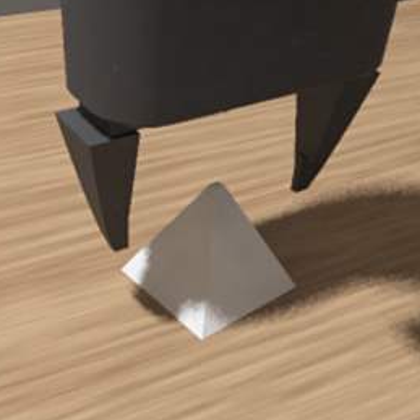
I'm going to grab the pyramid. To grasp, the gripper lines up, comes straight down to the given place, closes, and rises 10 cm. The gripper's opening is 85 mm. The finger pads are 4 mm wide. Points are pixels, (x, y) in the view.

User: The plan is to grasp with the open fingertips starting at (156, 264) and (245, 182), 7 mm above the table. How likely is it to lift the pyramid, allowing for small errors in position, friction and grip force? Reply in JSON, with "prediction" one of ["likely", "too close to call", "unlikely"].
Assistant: {"prediction": "unlikely"}
